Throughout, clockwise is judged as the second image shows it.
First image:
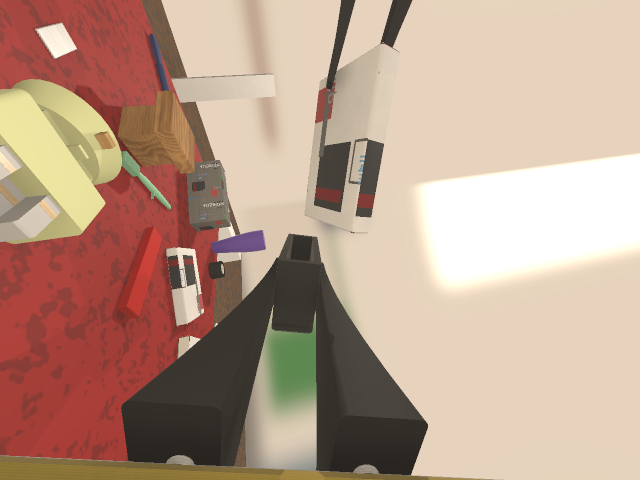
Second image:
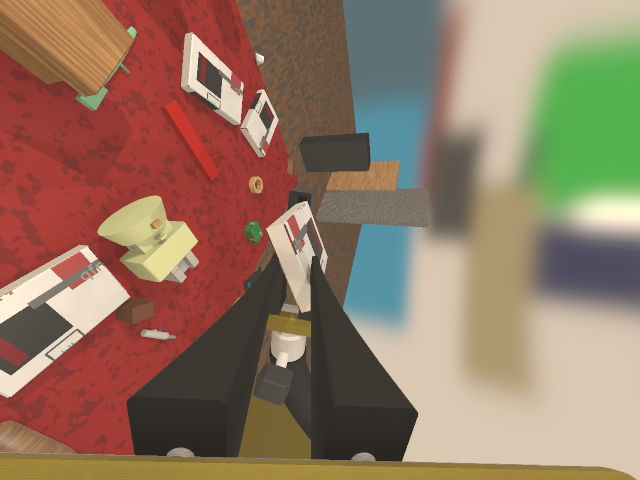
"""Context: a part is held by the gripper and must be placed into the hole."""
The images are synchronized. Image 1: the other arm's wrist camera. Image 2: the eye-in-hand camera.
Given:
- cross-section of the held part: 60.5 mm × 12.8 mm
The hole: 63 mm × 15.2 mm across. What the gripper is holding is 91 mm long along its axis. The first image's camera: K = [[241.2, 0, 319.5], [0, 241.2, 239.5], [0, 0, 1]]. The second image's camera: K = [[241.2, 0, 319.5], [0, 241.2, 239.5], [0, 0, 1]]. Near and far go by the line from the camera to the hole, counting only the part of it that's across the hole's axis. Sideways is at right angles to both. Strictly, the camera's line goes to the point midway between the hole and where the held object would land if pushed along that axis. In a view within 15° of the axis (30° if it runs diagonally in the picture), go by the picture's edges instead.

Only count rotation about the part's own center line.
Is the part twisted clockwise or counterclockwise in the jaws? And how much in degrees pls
27° counterclockwise
